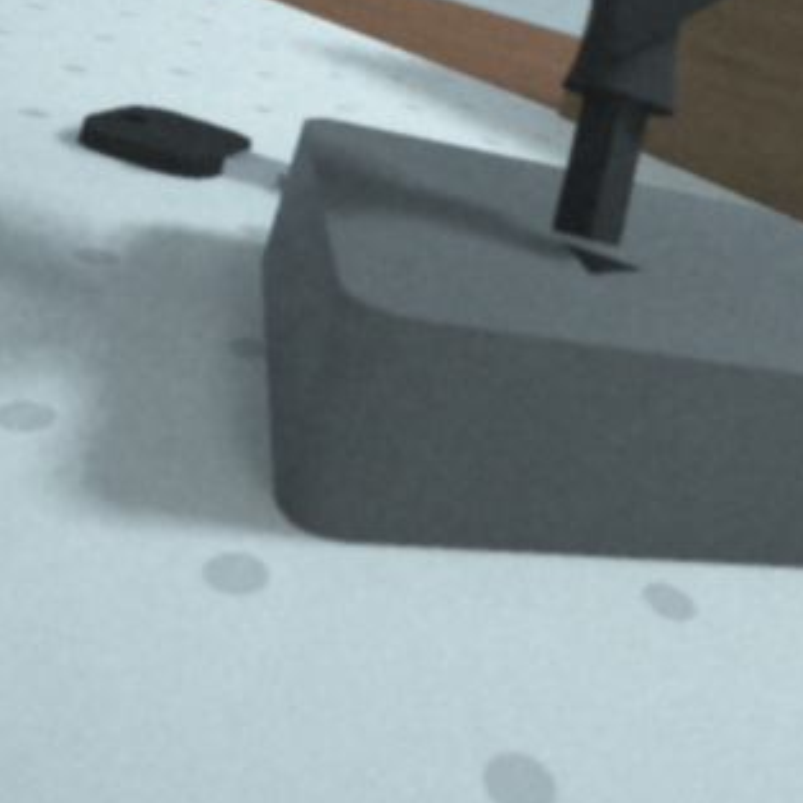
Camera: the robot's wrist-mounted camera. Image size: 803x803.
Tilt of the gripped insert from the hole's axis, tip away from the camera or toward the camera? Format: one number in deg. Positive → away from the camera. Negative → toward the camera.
-17

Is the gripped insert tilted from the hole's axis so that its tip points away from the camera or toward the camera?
Toward

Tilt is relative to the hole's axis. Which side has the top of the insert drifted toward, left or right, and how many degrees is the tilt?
Left, 4°

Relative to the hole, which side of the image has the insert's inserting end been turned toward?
Right

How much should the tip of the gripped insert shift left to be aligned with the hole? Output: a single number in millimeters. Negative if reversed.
-2

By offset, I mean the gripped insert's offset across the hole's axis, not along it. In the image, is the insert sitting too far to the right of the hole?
No

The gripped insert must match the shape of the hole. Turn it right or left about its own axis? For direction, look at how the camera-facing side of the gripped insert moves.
Left

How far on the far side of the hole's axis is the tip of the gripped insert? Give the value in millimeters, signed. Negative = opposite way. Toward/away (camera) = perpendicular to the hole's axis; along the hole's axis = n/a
1
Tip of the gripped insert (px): (586, 238)
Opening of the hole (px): (599, 261)
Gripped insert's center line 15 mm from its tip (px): (618, 100)
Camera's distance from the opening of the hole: 11.1 cm
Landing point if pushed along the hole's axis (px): (582, 254)
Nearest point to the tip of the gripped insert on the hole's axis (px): (603, 245)
